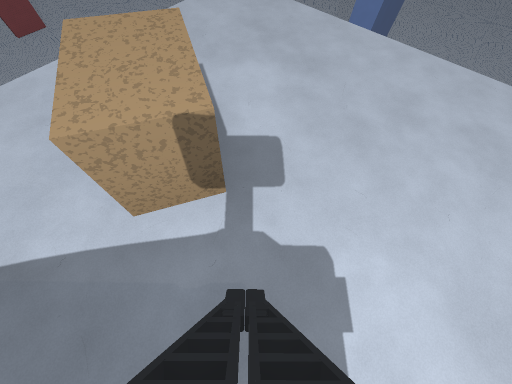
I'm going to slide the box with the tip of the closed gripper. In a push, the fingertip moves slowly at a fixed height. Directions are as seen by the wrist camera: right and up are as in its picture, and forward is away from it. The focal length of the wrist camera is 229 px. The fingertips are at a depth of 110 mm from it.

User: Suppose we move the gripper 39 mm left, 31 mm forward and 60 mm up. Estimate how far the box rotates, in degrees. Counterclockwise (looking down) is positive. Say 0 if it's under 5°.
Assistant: 0

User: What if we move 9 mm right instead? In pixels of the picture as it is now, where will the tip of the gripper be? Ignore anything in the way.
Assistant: [264, 296]
